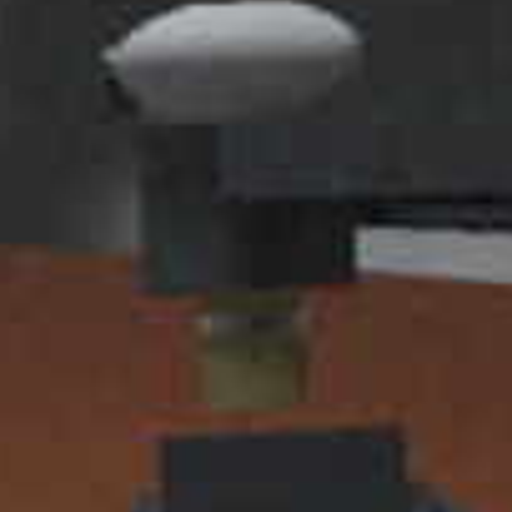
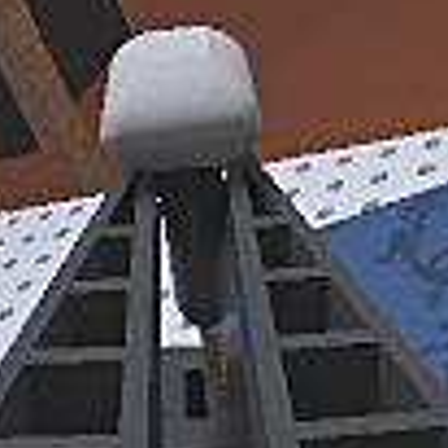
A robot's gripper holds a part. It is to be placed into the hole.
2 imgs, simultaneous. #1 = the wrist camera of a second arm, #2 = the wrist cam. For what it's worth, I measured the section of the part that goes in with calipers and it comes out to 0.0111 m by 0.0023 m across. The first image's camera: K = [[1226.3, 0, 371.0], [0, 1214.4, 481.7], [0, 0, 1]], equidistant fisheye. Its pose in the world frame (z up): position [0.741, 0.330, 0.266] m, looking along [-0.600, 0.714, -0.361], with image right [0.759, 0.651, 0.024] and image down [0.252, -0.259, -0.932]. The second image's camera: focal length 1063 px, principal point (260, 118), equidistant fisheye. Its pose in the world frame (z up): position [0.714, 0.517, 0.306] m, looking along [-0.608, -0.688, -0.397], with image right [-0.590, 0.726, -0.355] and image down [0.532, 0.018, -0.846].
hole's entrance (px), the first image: (280, 431)
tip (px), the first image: (256, 407)
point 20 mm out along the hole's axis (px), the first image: (271, 245)
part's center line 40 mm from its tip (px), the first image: (240, 47)
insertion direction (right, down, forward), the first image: [0.05, 1.00, 0.04]
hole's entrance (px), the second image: (195, 393)
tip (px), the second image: (215, 364)
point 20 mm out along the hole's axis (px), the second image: (186, 259)
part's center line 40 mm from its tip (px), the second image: (177, 75)
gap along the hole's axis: 2.8 mm
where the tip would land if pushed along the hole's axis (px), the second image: (216, 381)
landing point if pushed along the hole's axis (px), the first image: (257, 433)
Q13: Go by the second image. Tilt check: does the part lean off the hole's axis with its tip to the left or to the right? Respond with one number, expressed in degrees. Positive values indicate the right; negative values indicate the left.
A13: 4
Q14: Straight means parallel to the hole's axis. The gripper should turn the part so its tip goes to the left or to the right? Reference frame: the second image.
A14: So the tip goes to the left.
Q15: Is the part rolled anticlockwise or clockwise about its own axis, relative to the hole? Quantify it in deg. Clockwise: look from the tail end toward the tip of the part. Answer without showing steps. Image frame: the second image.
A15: 0°
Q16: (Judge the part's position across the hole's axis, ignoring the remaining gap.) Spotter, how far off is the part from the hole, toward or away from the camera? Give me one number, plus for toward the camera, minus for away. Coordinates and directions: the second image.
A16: -2.5 mm
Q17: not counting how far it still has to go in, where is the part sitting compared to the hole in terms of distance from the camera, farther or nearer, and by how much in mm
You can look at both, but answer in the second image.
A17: farther, 2.5 mm
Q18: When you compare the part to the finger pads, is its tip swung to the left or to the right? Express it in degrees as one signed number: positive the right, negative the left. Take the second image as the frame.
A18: 4
